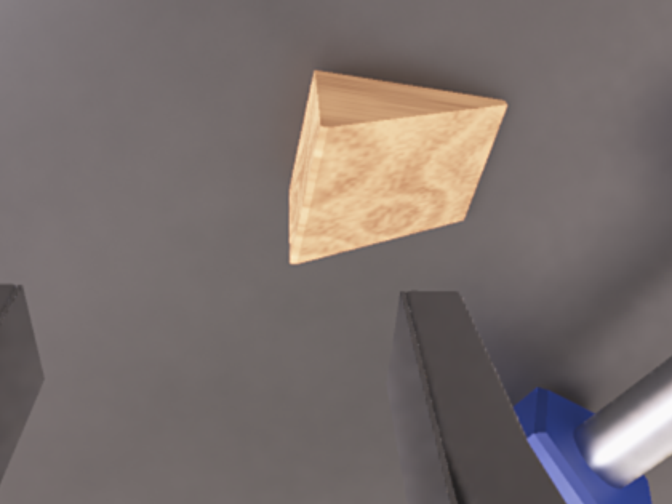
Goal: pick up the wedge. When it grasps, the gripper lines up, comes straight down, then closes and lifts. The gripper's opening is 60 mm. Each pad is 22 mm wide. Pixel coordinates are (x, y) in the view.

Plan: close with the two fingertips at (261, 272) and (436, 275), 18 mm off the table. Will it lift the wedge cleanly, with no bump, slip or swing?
No
